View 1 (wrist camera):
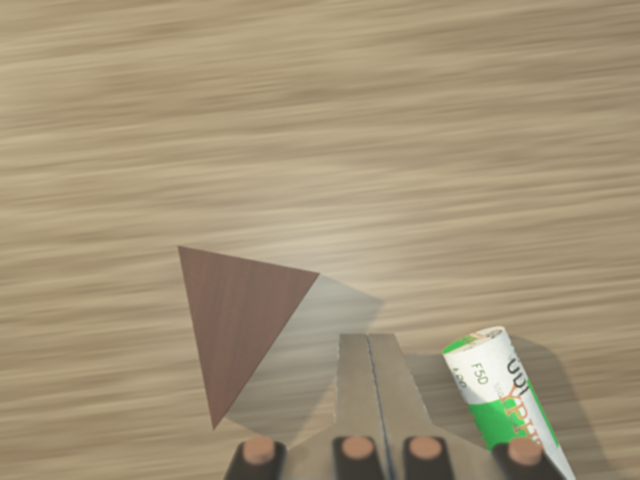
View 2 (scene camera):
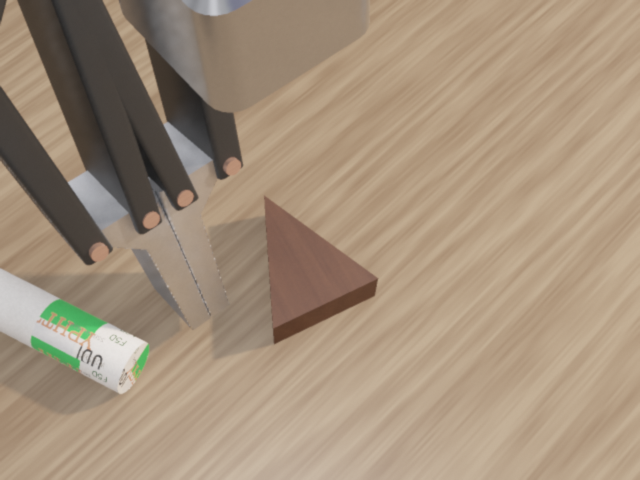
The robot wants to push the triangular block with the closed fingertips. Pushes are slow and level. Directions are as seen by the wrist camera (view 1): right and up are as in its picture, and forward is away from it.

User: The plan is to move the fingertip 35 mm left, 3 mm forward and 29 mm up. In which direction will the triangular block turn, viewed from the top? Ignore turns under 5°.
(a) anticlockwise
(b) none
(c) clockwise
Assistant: a
